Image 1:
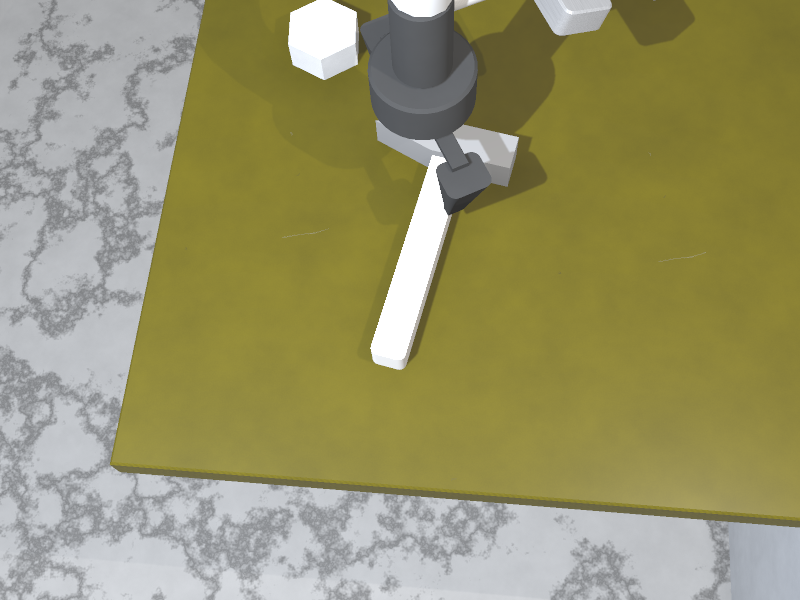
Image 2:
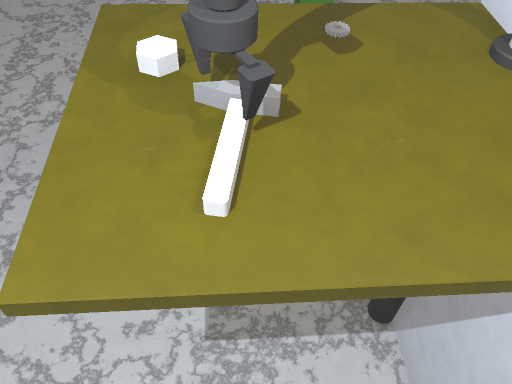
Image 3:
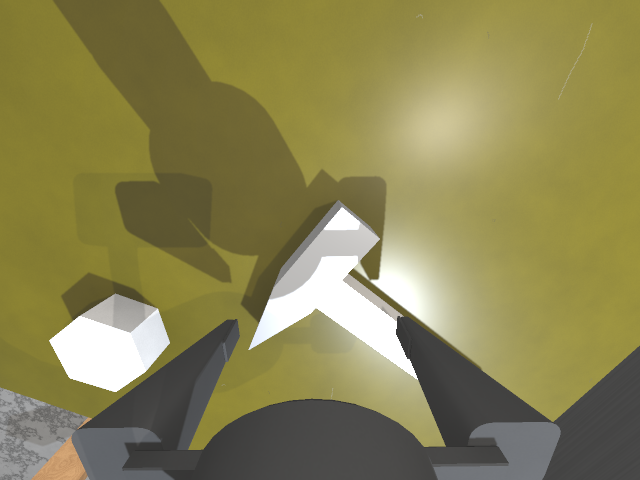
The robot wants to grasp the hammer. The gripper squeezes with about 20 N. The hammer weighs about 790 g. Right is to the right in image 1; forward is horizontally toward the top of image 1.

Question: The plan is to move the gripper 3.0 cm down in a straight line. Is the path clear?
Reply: No.
